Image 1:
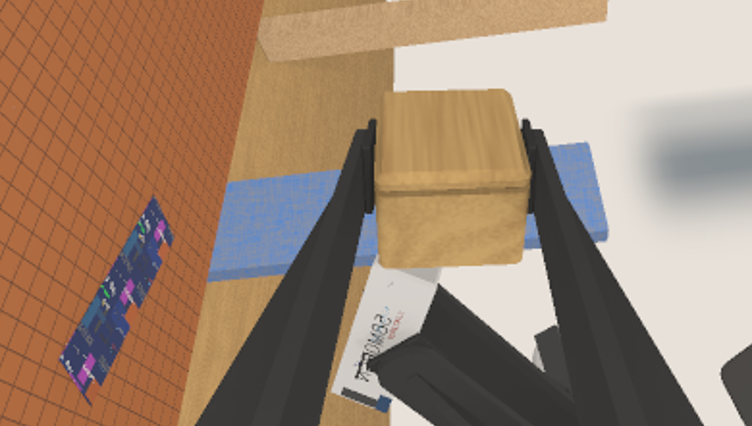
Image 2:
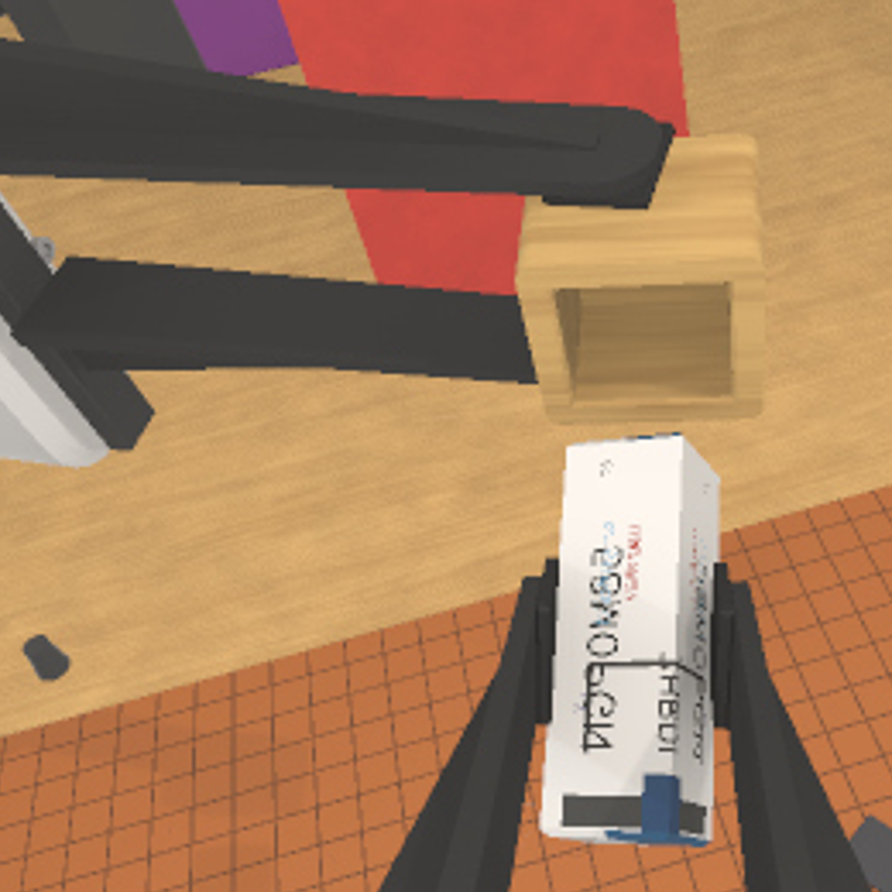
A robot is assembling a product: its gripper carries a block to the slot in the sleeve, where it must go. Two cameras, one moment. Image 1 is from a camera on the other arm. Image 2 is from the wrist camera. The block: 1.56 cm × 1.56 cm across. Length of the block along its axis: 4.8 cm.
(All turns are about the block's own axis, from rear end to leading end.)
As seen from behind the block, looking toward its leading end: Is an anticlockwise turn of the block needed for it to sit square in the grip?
No
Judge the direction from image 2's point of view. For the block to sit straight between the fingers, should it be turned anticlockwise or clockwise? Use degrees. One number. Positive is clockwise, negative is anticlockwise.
+21
